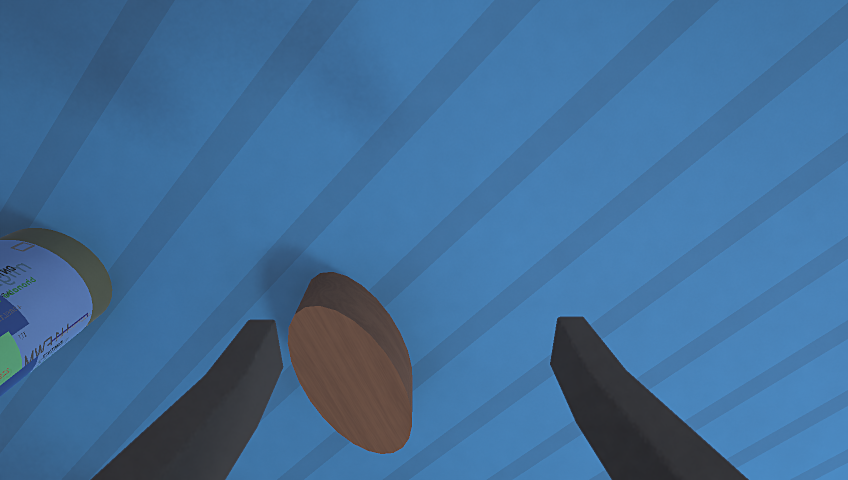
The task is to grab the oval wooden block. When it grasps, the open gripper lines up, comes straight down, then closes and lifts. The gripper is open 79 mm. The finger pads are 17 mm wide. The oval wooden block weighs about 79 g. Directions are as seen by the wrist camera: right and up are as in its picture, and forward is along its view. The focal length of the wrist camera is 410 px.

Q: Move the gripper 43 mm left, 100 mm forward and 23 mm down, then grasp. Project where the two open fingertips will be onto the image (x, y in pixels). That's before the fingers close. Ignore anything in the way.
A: (264, 340) and (413, 338)

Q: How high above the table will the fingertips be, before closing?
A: 15 mm

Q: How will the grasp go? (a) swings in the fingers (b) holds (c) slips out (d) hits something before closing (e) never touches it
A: b

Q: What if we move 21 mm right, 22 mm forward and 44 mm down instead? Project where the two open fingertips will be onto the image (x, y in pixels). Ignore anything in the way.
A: (364, 457) and (594, 453)

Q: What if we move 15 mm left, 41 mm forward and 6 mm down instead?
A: (277, 332) and (481, 330)

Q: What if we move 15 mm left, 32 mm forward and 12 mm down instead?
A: (268, 356) and (484, 354)

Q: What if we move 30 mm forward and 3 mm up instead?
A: (308, 315) and (527, 313)

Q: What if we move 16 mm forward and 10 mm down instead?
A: (297, 363) and (537, 360)

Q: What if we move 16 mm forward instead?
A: (296, 331) and (538, 329)

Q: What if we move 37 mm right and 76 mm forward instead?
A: (414, 303) and (580, 302)
